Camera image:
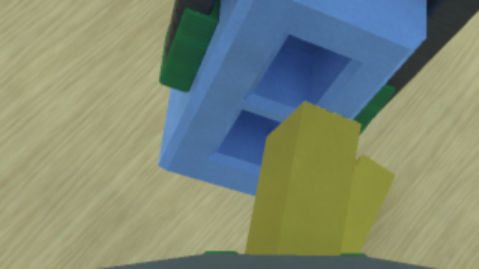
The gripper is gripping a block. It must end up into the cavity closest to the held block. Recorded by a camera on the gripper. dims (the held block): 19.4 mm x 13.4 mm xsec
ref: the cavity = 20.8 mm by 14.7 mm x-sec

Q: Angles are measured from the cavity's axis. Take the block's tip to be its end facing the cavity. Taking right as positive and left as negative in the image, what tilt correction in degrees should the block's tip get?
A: -5.3°

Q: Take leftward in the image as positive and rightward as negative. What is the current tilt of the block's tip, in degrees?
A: -5.3°

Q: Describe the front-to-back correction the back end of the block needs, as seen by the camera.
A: Leaning toward the camera

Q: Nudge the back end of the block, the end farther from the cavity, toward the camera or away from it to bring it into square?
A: Toward the camera

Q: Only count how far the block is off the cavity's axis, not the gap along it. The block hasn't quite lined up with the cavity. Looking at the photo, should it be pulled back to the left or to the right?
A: It should be pulled back to the left.

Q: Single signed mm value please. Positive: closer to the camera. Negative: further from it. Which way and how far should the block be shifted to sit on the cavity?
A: 1

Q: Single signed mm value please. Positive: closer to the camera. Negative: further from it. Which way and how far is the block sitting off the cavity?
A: -1
